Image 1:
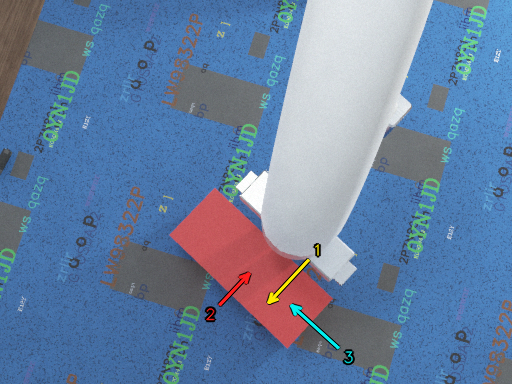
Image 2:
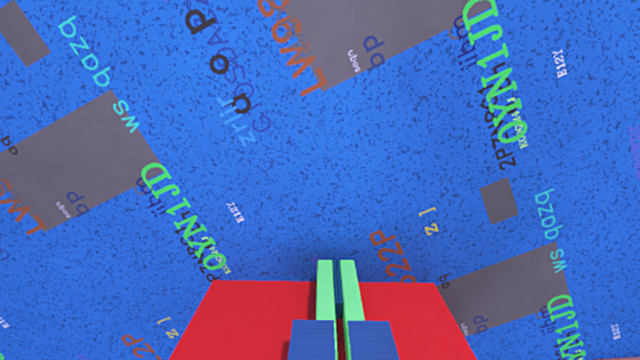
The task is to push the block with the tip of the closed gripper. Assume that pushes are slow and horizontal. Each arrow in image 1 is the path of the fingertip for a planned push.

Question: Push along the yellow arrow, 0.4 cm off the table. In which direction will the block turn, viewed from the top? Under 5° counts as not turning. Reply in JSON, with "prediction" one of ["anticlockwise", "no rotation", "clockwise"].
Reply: {"prediction": "clockwise"}
